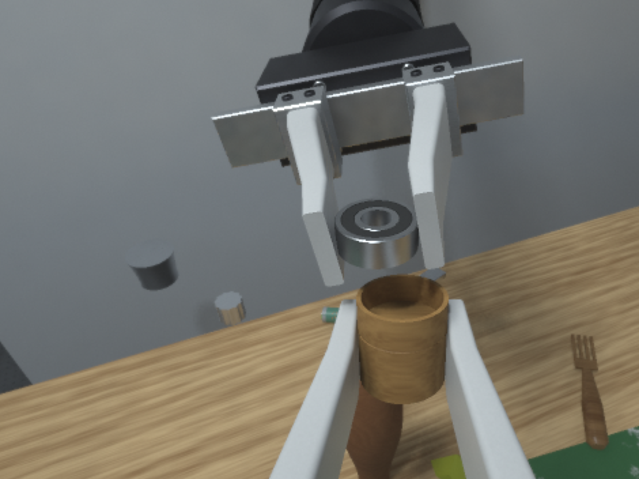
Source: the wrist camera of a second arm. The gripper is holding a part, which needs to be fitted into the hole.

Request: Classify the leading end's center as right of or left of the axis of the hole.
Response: Left
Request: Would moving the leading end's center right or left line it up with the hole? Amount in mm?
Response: 6 mm right
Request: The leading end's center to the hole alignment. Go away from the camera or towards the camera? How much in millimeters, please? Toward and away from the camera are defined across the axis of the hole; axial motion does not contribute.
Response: 4 mm towards
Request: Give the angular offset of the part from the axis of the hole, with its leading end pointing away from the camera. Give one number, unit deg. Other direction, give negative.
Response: 9
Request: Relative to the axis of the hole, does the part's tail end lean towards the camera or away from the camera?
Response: Towards
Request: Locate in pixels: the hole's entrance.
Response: (402, 296)
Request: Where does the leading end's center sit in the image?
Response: (377, 244)
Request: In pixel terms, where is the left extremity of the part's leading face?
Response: (336, 245)
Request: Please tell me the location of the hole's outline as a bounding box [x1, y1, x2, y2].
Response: [360, 276, 444, 319]
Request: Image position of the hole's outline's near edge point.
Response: (403, 319)
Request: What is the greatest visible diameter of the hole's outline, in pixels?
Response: 83
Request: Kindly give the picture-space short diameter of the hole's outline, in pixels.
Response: 43
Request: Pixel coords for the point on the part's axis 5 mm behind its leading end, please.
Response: (377, 228)
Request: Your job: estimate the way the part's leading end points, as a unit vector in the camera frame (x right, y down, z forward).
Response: [0.00, 0.80, 0.59]
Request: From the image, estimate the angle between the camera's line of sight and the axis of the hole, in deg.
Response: 59
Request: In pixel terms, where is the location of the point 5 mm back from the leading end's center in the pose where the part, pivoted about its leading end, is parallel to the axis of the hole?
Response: (377, 227)
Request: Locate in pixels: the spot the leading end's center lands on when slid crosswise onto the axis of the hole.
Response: (402, 250)
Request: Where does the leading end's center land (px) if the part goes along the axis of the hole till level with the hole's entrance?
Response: (378, 289)
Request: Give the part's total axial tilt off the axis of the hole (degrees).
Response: 9
